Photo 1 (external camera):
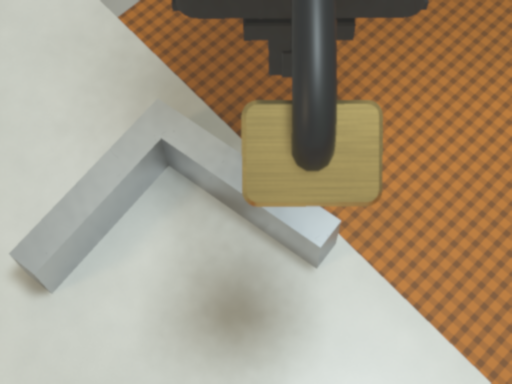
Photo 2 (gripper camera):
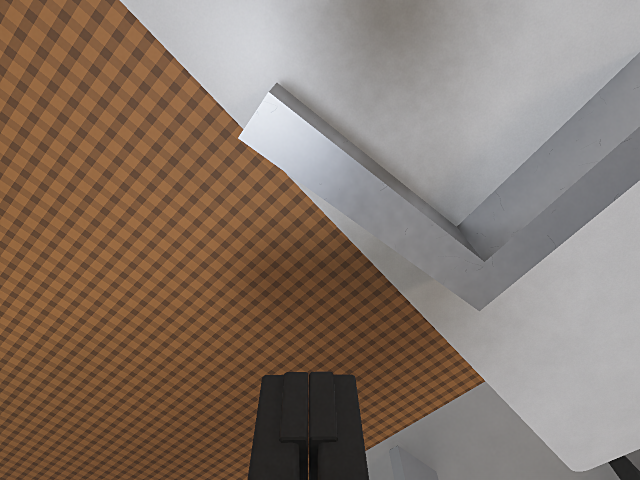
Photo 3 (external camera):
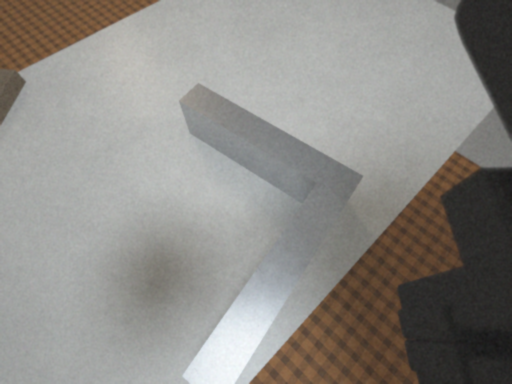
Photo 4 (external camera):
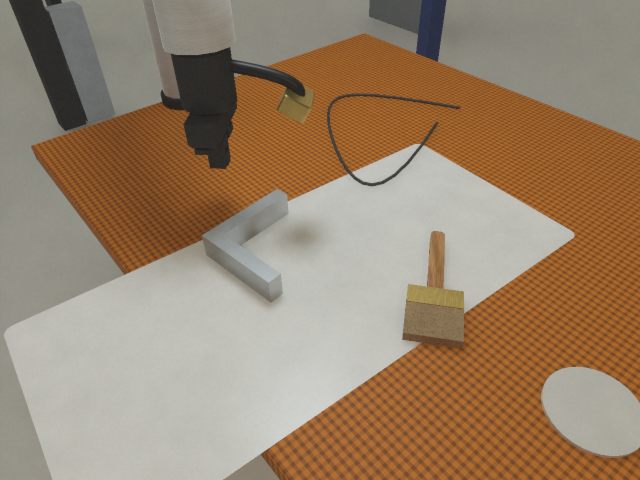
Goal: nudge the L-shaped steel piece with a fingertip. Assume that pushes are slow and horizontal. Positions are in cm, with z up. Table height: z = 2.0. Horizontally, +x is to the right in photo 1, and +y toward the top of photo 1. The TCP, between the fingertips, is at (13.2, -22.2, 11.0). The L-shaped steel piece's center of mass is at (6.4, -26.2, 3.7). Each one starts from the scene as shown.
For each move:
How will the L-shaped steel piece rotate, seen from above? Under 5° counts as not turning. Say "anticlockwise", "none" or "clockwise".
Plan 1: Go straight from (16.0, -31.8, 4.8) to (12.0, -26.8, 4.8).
anticlockwise
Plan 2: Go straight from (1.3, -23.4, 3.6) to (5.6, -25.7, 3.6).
none
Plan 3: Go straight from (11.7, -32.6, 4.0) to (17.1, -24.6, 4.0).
anticlockwise
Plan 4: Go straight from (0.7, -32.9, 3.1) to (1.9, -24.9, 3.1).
clockwise
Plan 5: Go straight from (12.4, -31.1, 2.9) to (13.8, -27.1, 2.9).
anticlockwise
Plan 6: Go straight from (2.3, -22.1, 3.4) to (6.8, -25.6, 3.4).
clockwise
